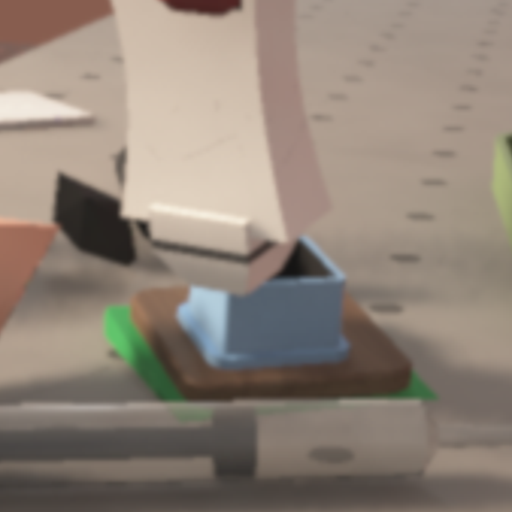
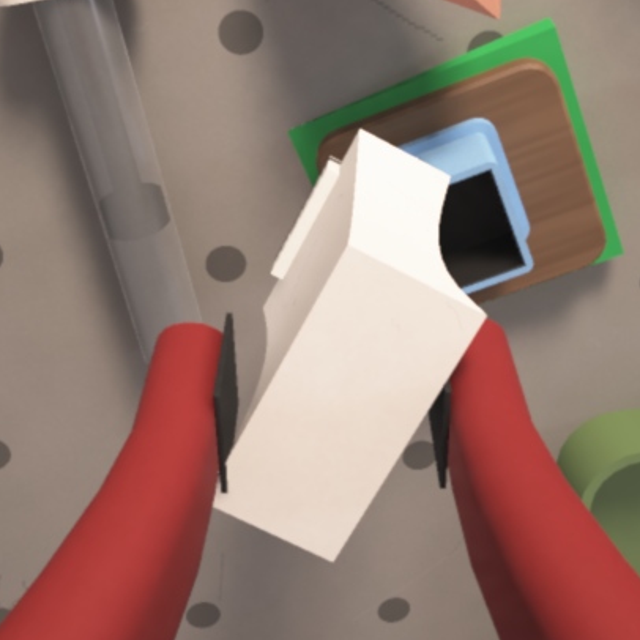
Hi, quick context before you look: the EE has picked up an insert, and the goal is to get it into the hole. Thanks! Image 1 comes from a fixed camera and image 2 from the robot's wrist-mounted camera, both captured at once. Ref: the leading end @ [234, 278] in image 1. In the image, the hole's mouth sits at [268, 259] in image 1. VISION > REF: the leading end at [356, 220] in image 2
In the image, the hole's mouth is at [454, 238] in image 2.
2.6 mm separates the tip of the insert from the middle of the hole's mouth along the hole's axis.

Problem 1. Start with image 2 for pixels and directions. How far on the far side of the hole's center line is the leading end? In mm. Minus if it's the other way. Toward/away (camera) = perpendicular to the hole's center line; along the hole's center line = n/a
-8.2

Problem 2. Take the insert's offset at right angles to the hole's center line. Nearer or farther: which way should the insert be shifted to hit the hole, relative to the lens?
Farther

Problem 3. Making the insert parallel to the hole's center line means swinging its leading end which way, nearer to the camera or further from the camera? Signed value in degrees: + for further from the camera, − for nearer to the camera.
-9.6

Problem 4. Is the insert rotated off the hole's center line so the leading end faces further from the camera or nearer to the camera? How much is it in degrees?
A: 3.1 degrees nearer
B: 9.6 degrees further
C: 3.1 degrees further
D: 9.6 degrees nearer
B

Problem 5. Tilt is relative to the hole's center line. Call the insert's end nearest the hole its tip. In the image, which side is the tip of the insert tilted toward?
Right

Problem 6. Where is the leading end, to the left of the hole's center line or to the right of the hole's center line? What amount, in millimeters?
15.7 mm left

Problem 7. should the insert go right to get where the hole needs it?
yes

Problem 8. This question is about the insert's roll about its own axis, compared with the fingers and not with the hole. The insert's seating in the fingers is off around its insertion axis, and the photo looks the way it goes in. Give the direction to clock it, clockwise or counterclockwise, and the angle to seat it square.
counterclockwise, 28.3°
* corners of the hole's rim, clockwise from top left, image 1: [202, 243], [300, 239], [336, 276], [234, 282]
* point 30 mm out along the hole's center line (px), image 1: [280, 103]
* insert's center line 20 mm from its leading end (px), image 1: [223, 171]
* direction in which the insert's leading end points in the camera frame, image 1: [0.02, 0.89, 0.45]
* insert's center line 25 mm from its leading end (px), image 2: [351, 271]
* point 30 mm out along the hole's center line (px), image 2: [480, 333]
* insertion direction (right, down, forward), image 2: [-0.04, -0.46, 0.89]
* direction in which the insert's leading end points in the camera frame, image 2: [0.03, -0.31, 0.95]
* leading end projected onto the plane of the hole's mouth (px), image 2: [355, 213]
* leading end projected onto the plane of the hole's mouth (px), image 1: [234, 291]

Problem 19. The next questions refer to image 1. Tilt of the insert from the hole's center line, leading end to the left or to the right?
right

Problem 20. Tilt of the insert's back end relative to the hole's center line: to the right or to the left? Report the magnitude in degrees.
9.2 degrees left
